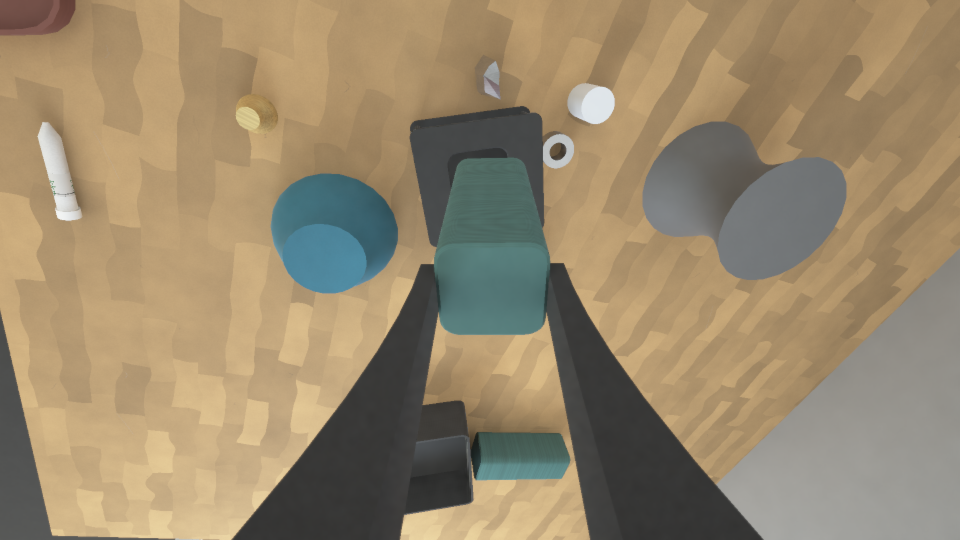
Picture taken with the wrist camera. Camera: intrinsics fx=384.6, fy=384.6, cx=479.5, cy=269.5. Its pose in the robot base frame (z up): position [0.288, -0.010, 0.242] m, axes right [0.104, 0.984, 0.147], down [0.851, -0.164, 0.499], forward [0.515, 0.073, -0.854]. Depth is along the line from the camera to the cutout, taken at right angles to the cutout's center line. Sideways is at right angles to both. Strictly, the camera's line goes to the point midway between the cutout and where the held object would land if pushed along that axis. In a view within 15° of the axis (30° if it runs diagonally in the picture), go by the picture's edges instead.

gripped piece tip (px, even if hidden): (491, 191)
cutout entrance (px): (480, 180)
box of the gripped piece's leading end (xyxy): [457, 158, 524, 221]
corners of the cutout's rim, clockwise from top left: (447, 155), (507, 146), (511, 203), (455, 212)
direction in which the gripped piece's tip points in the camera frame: [0.02, -0.52, 0.85]
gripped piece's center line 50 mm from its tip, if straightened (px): (508, 225)
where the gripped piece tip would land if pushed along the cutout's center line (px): (481, 172)

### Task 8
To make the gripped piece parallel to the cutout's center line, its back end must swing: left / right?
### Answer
right

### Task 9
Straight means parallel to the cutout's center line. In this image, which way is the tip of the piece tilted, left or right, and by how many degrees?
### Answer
Right, 9 degrees

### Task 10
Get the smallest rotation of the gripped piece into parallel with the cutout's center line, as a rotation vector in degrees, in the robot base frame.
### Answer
[-10, 0, 0]

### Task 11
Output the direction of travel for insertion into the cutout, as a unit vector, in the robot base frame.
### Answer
[0.00, 0.00, -1.00]

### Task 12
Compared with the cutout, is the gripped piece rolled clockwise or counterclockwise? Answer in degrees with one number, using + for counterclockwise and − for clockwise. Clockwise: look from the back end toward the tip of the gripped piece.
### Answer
-5

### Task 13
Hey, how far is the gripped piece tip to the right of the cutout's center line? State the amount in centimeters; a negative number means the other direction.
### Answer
0.27

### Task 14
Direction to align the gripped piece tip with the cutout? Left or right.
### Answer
left

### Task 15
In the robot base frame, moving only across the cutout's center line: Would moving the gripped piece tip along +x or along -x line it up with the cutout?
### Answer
+x

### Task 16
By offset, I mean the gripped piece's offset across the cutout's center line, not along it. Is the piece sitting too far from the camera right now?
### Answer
No
